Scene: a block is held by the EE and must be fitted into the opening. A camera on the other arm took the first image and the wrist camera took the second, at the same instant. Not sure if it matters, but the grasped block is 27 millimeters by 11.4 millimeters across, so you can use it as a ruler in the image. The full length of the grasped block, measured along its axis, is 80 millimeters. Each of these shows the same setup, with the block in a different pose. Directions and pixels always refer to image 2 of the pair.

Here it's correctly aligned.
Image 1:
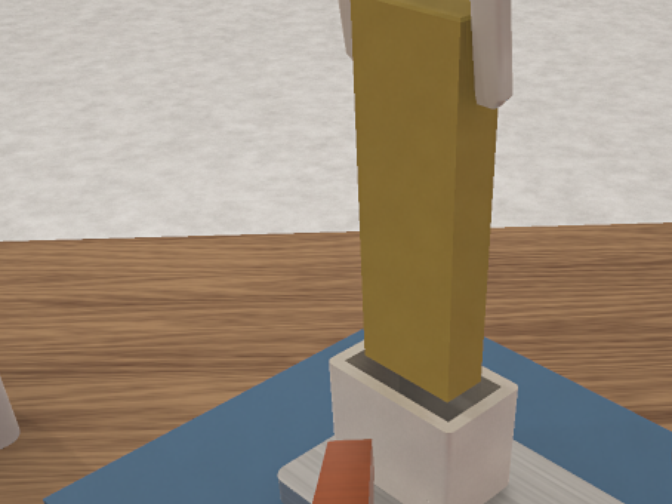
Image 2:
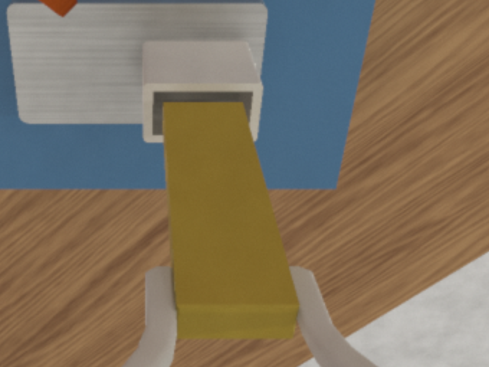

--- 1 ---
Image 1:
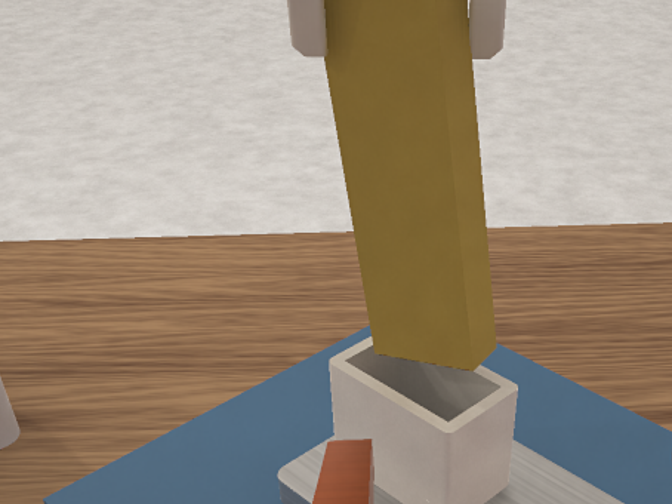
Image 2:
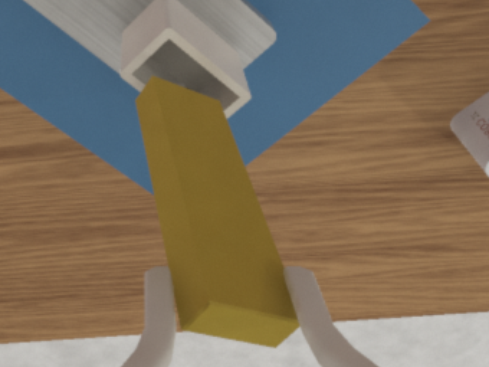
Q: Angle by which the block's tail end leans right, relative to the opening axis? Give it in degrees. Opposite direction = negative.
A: +7
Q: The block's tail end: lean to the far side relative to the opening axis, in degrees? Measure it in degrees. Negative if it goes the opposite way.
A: +7

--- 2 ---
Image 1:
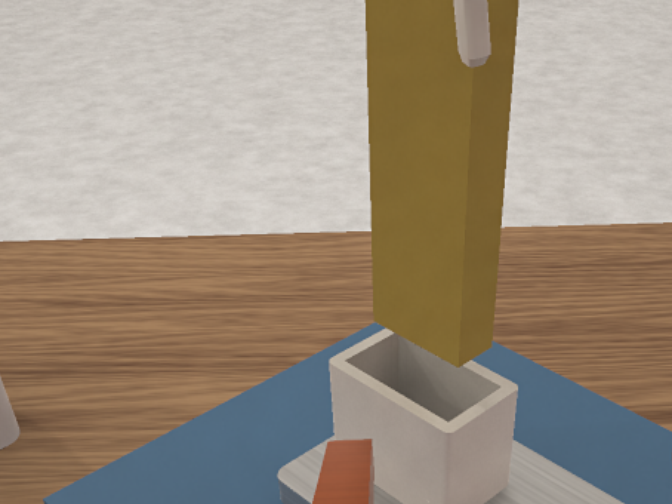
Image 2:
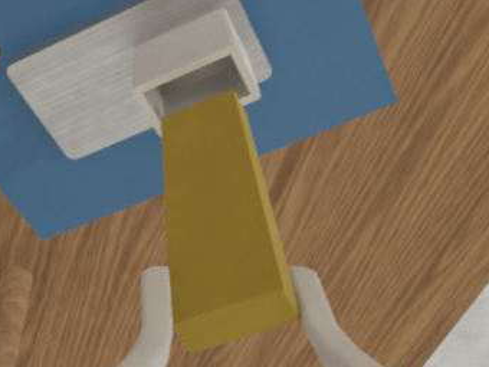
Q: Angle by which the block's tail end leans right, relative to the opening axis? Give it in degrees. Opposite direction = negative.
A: 0
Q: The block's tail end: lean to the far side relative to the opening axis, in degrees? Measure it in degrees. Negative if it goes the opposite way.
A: 0

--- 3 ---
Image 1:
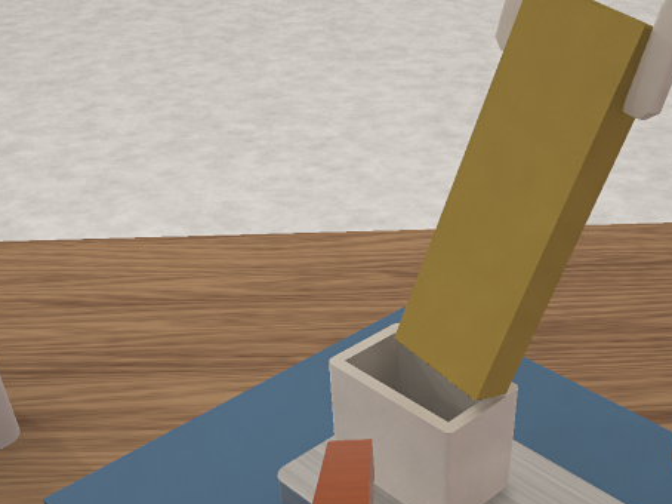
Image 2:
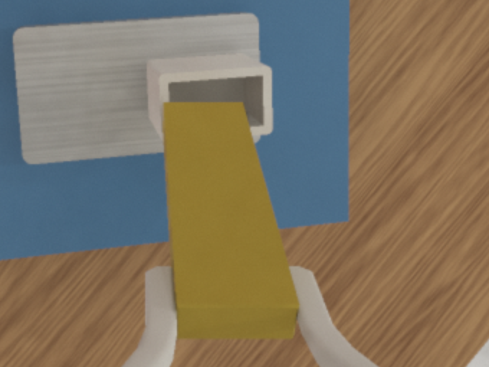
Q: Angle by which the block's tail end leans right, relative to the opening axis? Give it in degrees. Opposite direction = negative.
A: -7
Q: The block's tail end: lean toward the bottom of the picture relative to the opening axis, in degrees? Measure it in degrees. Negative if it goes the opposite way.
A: +20

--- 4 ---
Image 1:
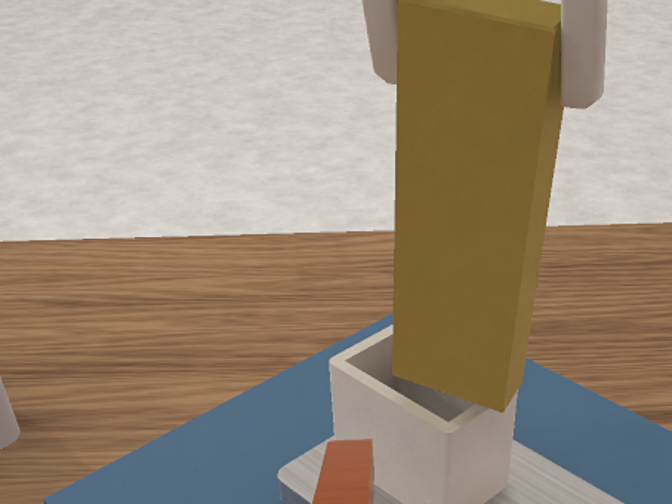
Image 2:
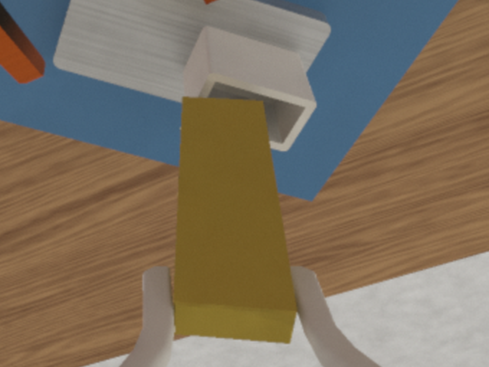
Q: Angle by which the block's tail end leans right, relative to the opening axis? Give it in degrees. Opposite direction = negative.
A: -3
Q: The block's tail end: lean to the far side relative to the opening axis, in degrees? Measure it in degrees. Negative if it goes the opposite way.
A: -4

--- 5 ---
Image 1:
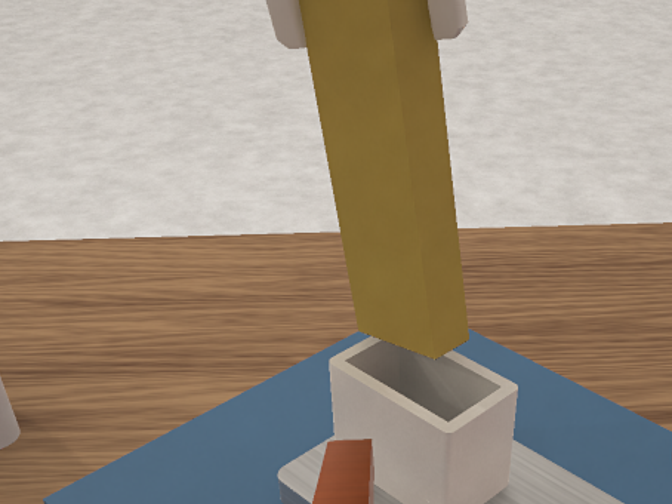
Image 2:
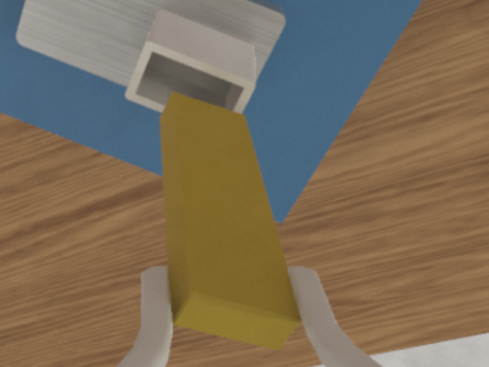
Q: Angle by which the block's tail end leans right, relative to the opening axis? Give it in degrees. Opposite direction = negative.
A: +10
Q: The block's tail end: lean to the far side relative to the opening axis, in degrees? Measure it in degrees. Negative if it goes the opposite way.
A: +2
